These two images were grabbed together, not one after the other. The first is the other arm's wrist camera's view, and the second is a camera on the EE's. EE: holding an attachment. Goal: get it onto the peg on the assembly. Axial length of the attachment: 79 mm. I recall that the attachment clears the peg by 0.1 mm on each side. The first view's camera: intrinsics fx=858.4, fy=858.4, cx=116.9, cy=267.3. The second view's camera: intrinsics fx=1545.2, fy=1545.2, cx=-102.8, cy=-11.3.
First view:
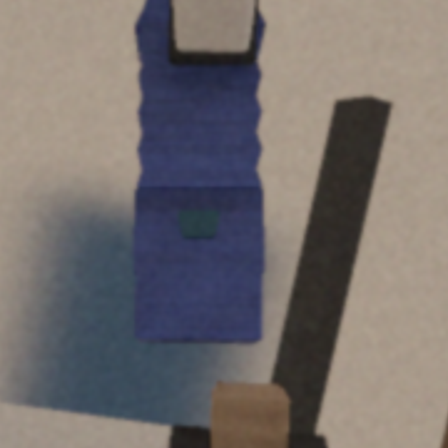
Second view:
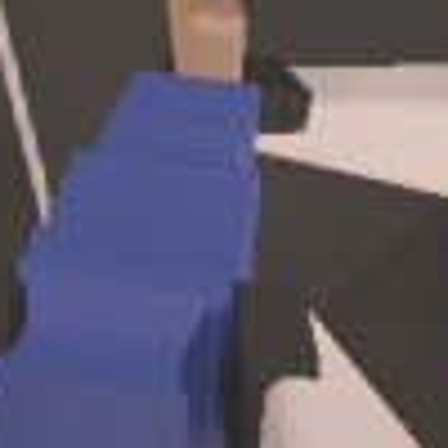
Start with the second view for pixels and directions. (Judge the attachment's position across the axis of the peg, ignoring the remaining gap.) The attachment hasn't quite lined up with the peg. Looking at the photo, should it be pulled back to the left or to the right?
It should be pulled back to the right.
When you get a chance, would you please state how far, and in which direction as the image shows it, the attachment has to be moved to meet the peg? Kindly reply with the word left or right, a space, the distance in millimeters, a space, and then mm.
right 5.2 mm
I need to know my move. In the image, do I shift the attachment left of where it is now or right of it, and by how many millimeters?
Right of it, 5.2 mm
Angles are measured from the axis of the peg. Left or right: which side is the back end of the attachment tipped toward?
Left
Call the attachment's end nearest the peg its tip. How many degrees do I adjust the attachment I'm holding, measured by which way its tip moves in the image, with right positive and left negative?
-11.0°
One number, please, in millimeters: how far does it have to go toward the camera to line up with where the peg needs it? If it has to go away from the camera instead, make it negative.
+9.3 mm
